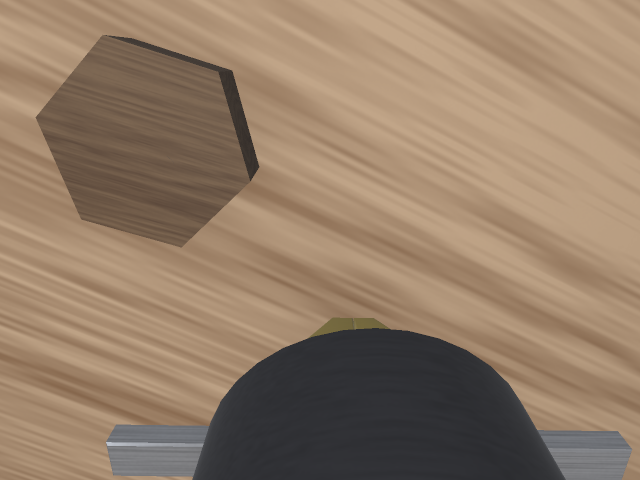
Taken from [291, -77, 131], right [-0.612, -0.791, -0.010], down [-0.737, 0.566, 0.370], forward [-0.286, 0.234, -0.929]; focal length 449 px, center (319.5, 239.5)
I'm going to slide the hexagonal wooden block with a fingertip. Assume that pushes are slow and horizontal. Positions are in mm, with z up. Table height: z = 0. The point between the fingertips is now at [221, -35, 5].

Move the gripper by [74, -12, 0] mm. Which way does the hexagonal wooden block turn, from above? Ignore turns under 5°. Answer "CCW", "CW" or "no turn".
CCW
